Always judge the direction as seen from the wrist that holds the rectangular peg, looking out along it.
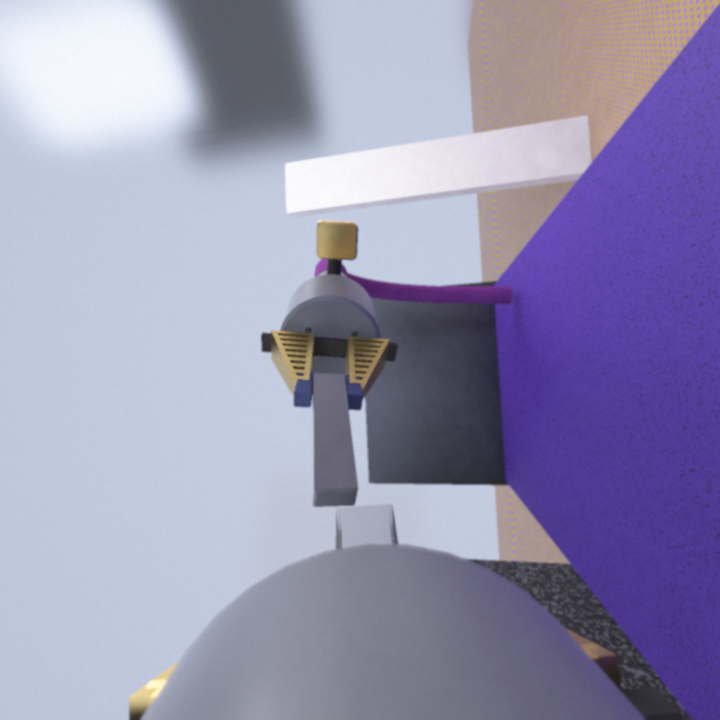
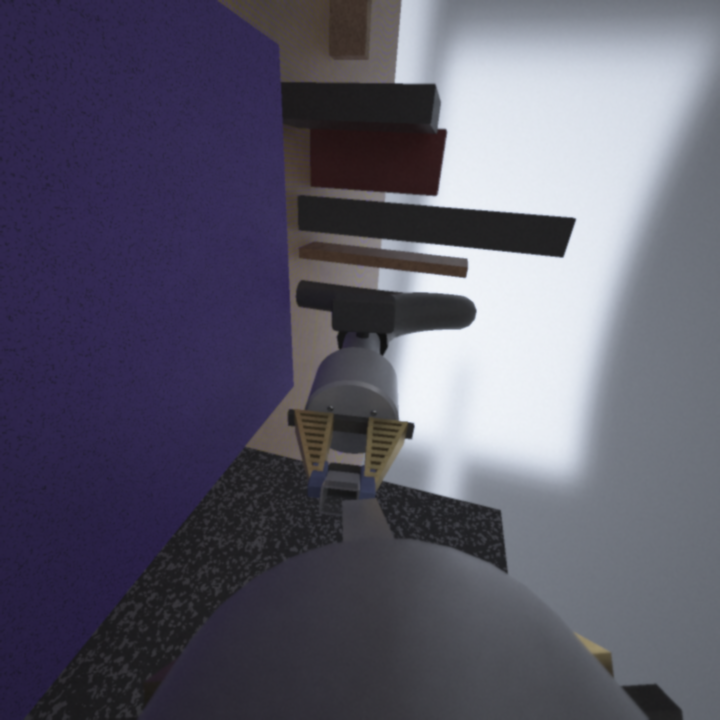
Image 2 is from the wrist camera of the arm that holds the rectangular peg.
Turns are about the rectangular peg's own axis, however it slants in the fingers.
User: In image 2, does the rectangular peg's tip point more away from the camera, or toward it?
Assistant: Away
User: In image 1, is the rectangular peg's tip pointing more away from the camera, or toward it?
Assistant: Toward
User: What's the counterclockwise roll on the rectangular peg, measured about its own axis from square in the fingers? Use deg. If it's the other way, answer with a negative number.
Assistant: 0
